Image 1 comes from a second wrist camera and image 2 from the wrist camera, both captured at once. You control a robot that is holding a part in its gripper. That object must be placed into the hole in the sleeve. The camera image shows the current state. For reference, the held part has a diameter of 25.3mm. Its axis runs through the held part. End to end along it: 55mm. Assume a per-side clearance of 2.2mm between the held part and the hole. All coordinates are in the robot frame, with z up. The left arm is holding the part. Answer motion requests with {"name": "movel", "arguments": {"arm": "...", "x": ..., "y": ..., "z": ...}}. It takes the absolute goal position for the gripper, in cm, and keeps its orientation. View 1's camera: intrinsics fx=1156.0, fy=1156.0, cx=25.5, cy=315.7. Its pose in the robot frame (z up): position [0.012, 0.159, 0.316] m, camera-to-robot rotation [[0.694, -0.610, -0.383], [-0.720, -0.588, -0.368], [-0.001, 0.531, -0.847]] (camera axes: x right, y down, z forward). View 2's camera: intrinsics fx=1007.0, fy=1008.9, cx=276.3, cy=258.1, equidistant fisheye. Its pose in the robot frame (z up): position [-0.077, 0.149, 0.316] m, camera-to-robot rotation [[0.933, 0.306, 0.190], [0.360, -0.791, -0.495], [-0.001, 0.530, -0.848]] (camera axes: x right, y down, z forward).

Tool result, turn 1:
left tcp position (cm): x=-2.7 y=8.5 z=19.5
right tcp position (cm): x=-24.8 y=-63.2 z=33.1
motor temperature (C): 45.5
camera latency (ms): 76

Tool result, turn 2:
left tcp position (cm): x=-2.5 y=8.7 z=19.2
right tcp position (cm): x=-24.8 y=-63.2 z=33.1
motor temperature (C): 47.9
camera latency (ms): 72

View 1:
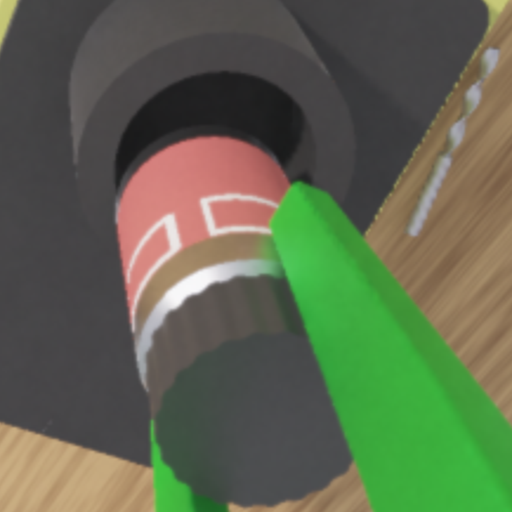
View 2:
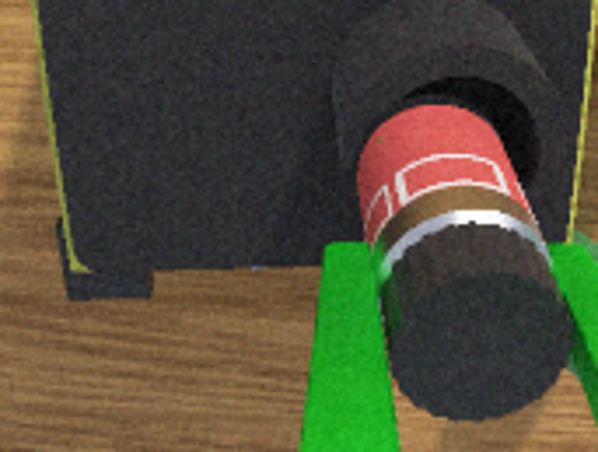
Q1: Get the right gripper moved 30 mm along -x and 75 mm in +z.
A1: {"name": "movel", "arguments": {"arm": "right", "x": -27.8, "y": -63.2, "z": 40.6}}
